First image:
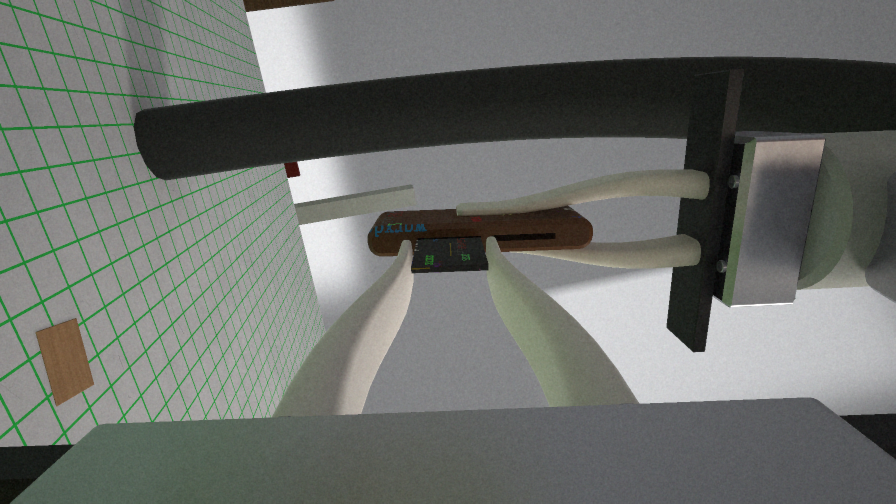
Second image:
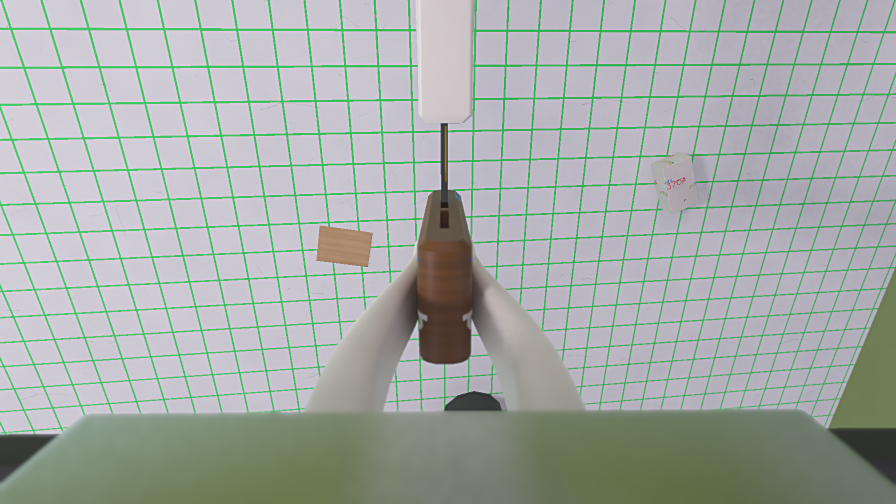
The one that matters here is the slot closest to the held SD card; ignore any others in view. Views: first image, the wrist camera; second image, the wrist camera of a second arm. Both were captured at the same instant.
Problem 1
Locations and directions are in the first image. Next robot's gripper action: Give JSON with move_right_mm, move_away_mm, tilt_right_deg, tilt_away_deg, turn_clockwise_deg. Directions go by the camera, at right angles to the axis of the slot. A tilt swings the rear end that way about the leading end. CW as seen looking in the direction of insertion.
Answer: {"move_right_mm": 0.0, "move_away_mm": 0.0, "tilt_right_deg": 0, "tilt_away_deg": 0, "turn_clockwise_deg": 0}
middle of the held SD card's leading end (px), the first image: (448, 241)
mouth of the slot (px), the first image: (448, 240)
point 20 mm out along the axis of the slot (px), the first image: (449, 255)
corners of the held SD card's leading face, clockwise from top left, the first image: (416, 239), (480, 237), (480, 242), (417, 245)
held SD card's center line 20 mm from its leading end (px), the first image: (449, 257)
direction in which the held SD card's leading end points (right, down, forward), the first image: [-0.01, -0.29, 0.96]
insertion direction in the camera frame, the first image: [-0.01, -0.29, 0.96]
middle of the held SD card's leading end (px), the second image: (444, 196)
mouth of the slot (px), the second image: (444, 201)
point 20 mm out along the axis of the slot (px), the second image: (444, 138)
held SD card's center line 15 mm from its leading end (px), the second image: (444, 149)
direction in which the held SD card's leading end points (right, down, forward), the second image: [0.00, 0.96, 0.26]
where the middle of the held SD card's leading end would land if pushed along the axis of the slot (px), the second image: (444, 201)
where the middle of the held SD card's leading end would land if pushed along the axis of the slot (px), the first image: (448, 240)
